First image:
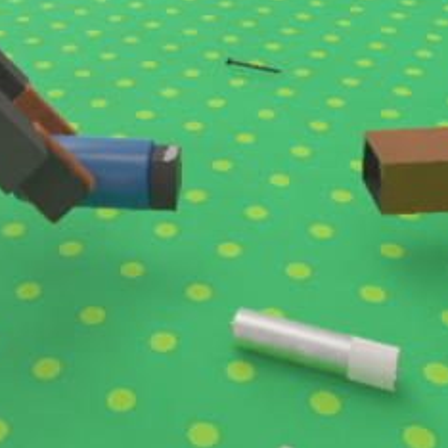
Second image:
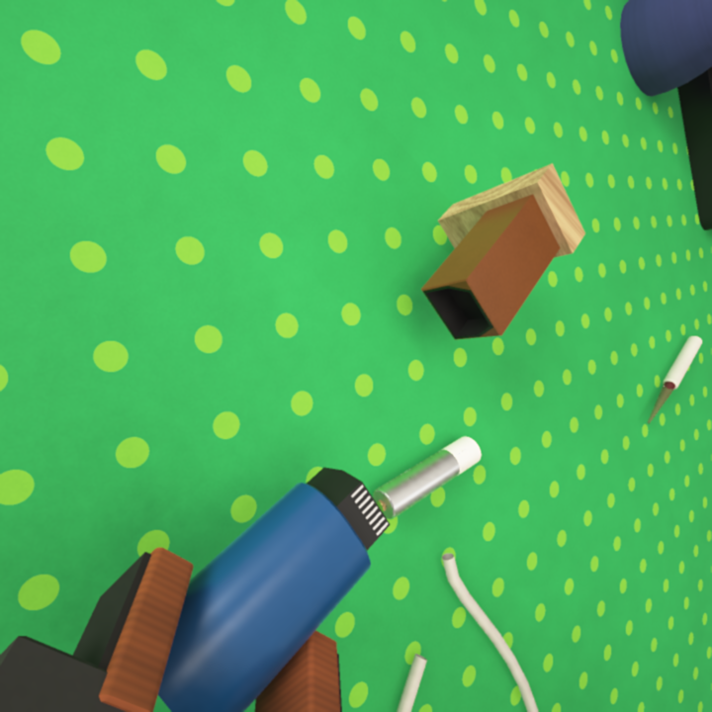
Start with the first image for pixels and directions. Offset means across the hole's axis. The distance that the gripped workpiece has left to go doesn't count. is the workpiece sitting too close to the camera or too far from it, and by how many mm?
too close to the camera, 7.2 mm

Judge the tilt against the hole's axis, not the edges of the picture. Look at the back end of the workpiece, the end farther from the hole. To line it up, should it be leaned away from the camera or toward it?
Toward it

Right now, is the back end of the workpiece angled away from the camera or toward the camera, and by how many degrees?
Away from the camera, 9.4 degrees

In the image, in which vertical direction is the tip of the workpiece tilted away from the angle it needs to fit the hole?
Down

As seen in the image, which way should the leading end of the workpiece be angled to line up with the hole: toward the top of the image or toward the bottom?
top

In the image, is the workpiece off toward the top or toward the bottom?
Top
